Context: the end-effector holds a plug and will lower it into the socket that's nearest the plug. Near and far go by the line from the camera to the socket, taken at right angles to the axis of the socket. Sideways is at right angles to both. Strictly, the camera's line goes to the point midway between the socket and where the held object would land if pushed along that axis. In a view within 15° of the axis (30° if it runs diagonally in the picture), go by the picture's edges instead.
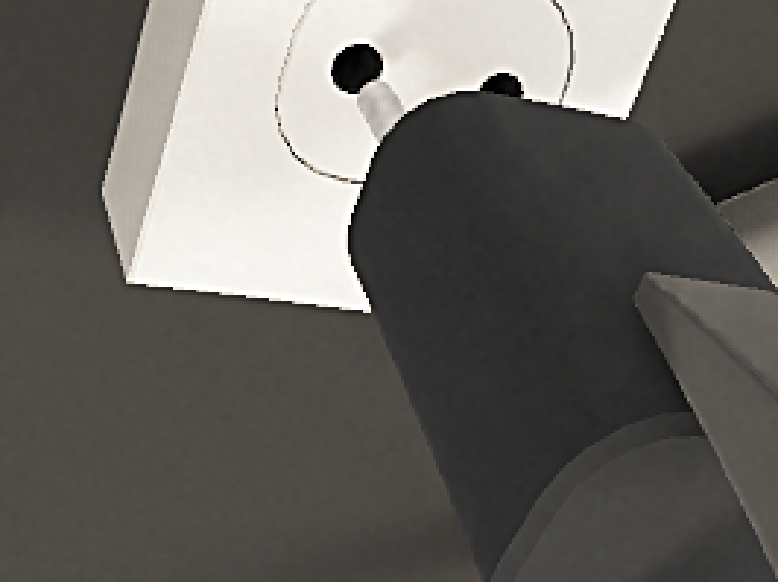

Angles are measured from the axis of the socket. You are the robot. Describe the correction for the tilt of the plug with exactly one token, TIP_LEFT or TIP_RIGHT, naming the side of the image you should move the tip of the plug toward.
TIP_LEFT
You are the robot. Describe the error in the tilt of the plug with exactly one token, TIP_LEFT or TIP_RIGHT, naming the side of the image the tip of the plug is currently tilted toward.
TIP_RIGHT
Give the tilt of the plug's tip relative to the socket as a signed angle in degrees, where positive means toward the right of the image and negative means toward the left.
+1.7°
